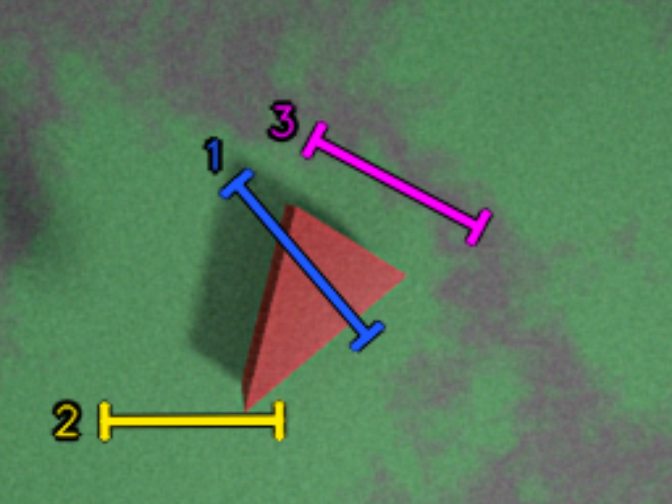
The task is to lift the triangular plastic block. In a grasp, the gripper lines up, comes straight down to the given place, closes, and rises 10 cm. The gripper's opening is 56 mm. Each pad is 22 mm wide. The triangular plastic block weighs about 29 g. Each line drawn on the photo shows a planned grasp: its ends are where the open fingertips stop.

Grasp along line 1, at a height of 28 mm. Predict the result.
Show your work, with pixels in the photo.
Open fingertips: (236, 183) and (367, 336)
Way in: clear.
The fingers overlap it by 4 mm from their tips.
Width at the pads: 34 mm
Once gripped, the pads press on it head-on.
Weight: about 29 g
Center of mass: (308, 292), 6 mm horizontally from the middle of where it's gripped
The pads can hold that.
Answer: It's held firmly, and lifts cleanly.
